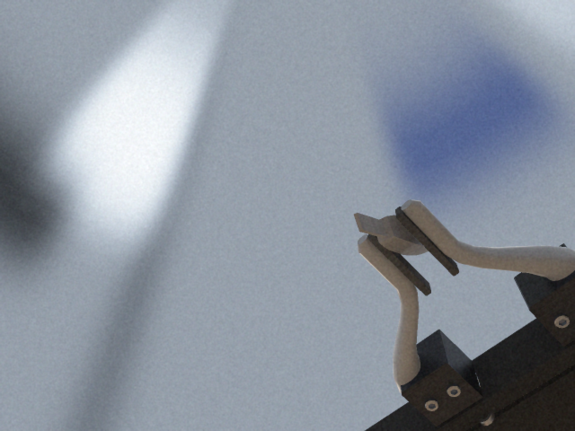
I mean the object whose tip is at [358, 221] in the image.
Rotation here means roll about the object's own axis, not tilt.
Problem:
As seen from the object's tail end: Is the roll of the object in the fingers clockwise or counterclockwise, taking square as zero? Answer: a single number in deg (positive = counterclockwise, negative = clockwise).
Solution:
14.1

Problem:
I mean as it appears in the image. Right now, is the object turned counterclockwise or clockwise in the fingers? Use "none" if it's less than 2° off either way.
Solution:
clockwise

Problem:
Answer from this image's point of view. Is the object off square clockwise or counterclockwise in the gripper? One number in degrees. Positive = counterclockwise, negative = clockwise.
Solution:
-14.1
